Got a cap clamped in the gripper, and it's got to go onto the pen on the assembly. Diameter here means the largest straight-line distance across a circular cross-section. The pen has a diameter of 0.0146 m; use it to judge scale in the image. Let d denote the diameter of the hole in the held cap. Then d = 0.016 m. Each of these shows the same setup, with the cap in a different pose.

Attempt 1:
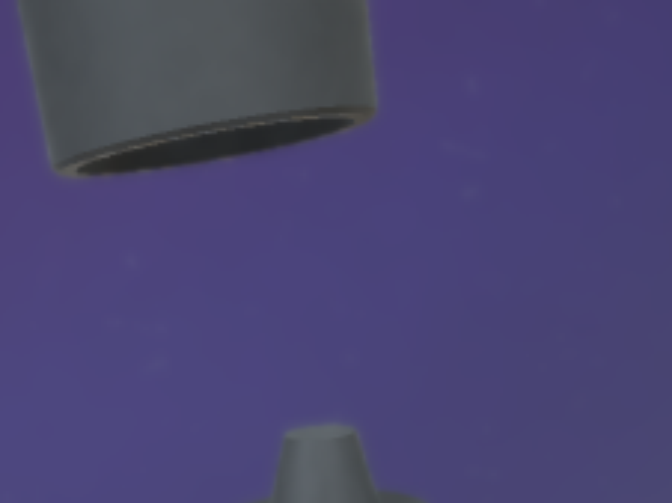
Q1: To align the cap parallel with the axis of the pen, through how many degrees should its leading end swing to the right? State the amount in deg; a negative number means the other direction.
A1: -4
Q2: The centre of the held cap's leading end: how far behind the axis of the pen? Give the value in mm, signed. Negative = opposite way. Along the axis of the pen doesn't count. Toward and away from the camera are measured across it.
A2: 3
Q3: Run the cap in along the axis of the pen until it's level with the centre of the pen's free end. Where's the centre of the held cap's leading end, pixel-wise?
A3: (239, 430)
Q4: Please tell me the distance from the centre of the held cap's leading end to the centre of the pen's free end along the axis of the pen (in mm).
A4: 16 mm

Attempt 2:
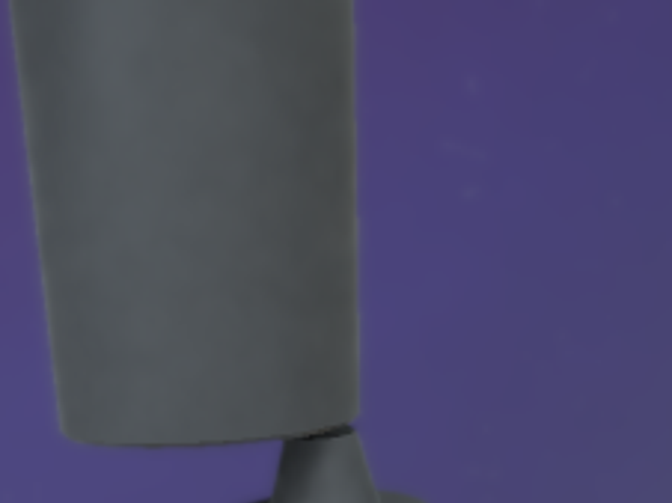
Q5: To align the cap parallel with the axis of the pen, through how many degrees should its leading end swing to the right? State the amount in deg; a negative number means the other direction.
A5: 2
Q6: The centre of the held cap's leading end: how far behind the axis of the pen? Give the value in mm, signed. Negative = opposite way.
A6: 2
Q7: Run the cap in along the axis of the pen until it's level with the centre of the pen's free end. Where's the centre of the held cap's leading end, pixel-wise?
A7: (211, 434)
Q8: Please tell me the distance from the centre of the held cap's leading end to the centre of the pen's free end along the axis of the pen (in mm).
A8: 1 mm

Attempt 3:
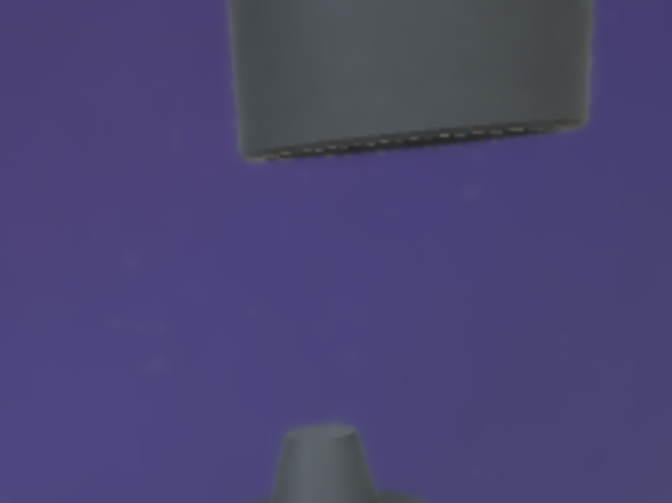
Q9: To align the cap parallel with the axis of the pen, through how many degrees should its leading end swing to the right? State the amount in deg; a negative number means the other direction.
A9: 0
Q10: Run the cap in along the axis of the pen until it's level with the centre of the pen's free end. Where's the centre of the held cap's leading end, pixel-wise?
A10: (415, 423)
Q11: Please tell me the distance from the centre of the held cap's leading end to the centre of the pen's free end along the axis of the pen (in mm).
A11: 15 mm

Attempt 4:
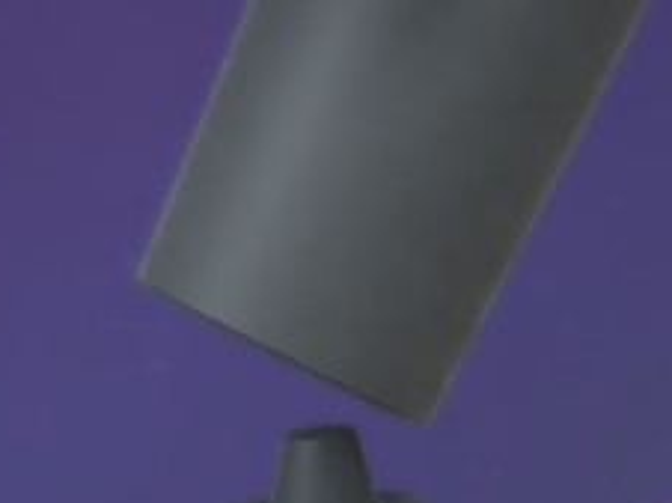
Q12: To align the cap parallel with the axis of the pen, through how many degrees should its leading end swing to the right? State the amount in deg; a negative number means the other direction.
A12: 30
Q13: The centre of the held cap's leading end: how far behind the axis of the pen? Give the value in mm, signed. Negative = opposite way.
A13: -1
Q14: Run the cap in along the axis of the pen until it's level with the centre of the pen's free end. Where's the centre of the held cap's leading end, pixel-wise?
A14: (288, 438)
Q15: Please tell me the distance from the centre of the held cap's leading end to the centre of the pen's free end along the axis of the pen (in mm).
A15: 5 mm
